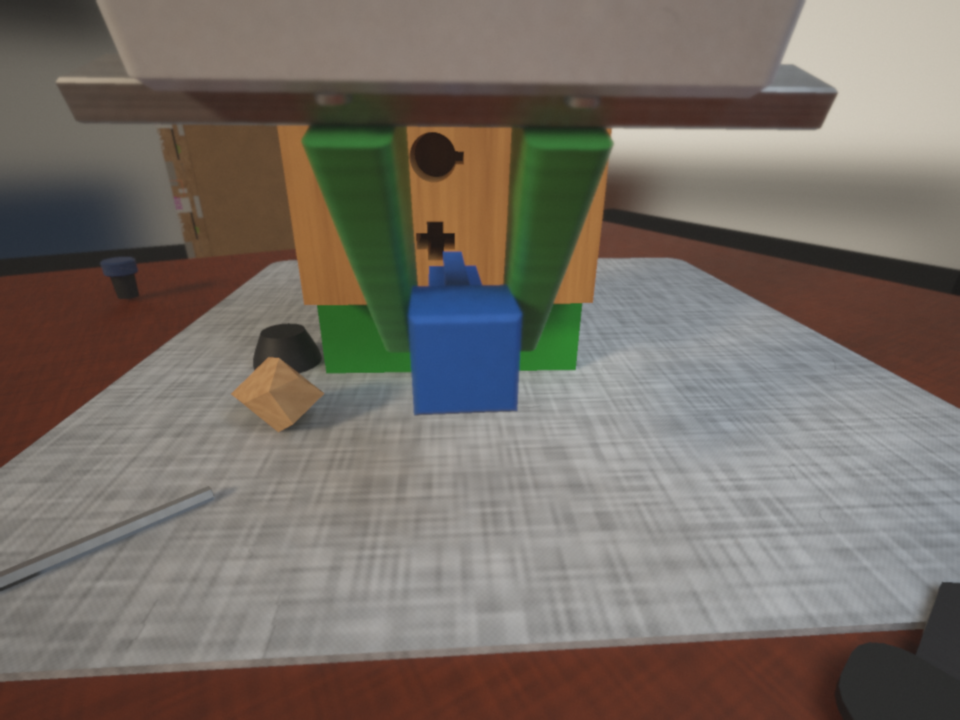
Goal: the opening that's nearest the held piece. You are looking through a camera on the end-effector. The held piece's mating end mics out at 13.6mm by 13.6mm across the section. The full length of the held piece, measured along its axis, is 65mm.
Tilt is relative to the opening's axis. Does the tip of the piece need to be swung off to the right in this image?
Yes.
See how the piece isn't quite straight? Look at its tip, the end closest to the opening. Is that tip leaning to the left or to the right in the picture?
Left
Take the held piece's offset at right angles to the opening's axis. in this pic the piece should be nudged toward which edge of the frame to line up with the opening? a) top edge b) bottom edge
a
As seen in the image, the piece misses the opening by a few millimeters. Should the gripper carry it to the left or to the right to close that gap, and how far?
To the left, 7 mm
